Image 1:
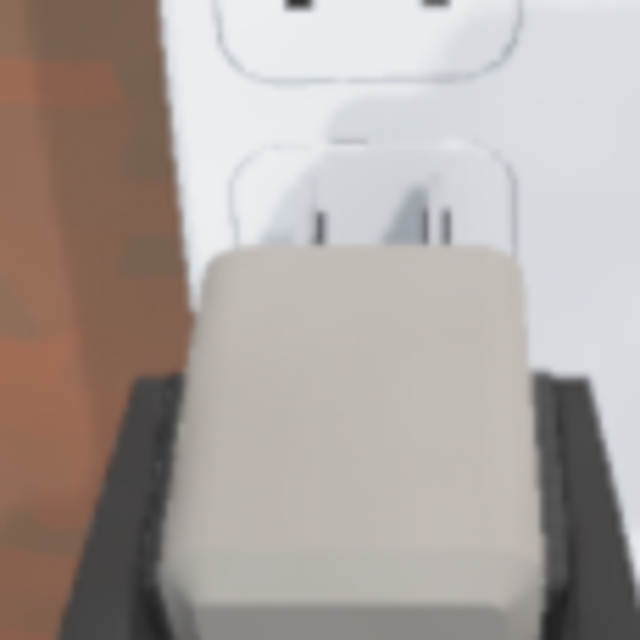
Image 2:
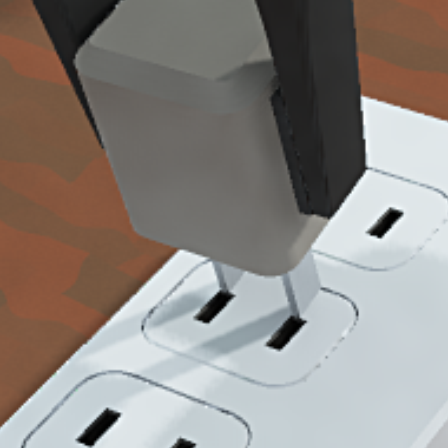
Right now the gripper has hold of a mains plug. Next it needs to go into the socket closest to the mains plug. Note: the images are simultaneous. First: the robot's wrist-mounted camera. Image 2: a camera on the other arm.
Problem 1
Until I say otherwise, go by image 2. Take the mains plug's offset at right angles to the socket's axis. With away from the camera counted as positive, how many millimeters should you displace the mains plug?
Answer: -5.2 mm
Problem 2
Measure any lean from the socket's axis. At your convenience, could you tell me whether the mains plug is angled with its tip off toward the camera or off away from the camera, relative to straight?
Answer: Away
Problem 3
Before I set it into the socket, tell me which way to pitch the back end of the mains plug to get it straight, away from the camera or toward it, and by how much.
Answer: Away from the camera by 8°
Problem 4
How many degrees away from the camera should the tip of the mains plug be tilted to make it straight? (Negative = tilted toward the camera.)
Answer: -8°
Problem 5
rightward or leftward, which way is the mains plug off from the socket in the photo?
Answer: rightward
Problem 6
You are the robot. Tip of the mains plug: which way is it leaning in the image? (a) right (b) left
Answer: a
